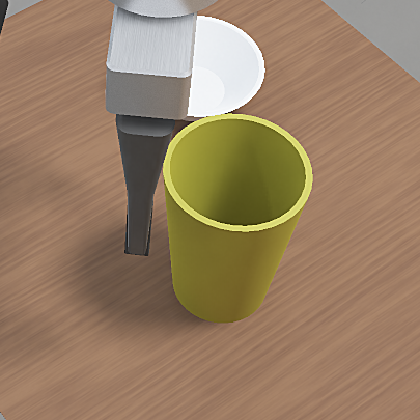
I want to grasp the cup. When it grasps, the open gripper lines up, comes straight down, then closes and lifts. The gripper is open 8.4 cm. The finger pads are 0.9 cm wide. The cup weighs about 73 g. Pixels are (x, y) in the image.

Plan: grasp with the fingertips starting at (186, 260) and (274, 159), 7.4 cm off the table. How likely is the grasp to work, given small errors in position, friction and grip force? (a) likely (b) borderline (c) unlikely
a
